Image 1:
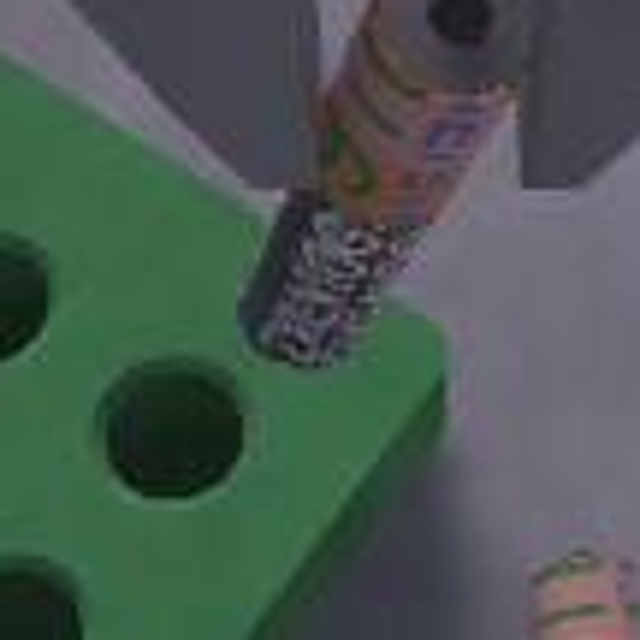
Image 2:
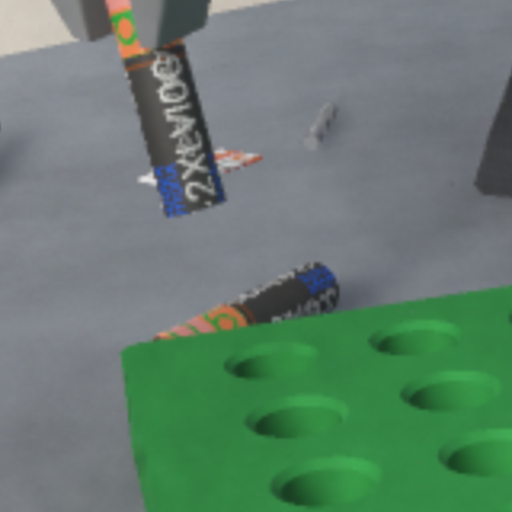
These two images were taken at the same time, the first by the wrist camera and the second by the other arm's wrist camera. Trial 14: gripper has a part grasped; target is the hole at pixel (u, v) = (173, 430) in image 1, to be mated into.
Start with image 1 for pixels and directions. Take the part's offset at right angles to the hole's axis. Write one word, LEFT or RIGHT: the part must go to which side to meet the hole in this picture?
LEFT
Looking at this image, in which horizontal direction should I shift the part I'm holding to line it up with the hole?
To the left.
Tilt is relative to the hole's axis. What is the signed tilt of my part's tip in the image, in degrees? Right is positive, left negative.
-15°
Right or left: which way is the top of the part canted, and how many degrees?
Right, 15 degrees
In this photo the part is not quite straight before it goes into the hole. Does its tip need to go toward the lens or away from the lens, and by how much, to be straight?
Toward the lens, 6°
